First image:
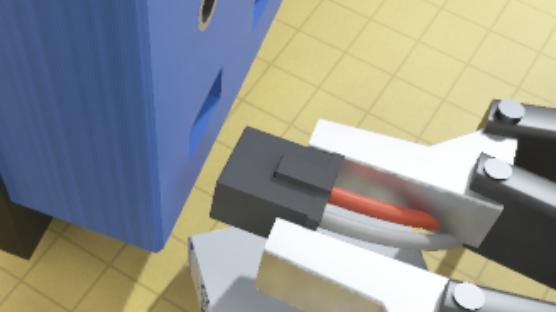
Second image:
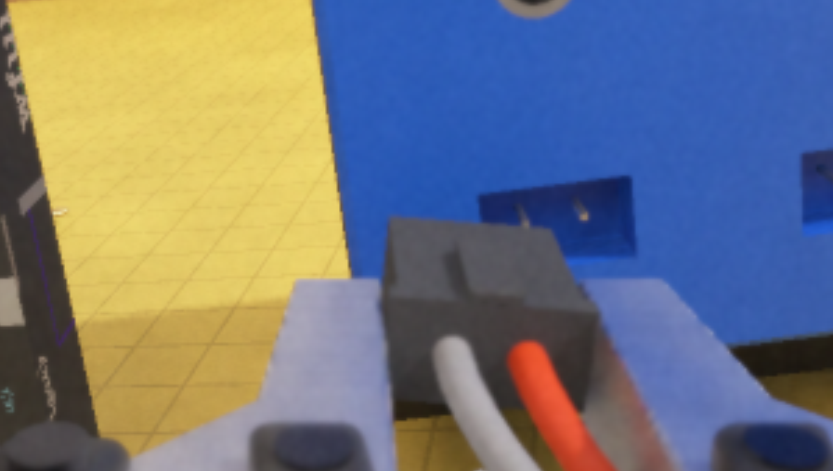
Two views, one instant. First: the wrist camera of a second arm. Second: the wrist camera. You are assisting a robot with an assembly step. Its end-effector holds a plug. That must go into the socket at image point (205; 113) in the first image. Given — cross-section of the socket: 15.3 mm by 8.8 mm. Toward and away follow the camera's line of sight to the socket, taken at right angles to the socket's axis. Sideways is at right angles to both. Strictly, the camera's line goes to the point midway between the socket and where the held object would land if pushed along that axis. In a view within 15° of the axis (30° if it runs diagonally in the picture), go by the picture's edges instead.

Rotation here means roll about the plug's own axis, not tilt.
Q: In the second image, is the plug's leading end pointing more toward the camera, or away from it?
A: Away
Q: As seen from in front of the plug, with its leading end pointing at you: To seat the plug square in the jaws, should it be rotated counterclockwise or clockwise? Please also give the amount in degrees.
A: Clockwise, 5°
